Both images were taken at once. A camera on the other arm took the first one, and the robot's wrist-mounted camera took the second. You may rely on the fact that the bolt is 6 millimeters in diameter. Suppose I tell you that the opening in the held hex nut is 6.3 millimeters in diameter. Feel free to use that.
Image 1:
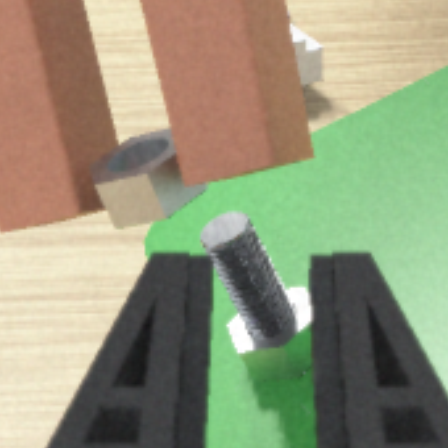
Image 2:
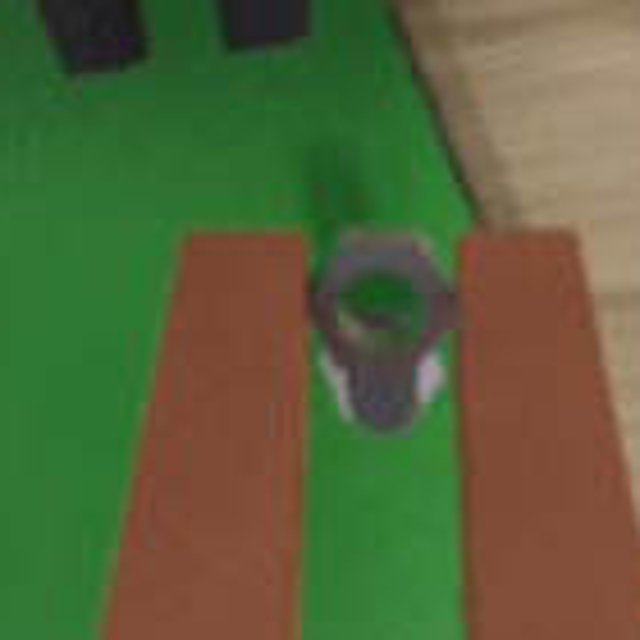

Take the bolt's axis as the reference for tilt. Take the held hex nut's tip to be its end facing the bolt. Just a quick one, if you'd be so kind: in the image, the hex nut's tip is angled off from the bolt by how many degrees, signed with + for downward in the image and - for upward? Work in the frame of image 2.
-9°

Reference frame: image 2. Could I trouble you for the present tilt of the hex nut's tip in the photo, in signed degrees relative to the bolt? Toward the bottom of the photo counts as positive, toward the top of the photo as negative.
-9°

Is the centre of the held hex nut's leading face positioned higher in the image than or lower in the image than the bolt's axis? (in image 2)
Higher

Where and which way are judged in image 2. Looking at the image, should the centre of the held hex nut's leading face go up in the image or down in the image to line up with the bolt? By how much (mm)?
Down, 11.2 mm
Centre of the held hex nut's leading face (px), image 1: (158, 200)
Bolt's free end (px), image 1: (223, 228)
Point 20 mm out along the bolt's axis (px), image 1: (143, 75)
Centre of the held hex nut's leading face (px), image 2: (379, 288)
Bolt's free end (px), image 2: (383, 400)
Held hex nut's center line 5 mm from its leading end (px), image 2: (379, 309)
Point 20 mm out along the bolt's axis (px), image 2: (386, 460)
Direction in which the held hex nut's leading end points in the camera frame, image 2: [0.00, -0.25, 0.97]
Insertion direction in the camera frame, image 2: [-0.01, -0.09, 1.00]
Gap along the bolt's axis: 12.5 mm
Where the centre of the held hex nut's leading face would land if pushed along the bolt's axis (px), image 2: (378, 265)
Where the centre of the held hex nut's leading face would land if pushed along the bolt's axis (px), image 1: (210, 295)

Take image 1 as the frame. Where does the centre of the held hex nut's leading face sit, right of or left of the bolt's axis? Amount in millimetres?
Left, 4.5 mm

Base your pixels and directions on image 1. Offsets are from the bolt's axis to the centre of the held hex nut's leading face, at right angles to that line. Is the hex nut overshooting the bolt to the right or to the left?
left

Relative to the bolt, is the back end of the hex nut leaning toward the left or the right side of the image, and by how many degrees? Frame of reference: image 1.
Toward the right side, 4 degrees
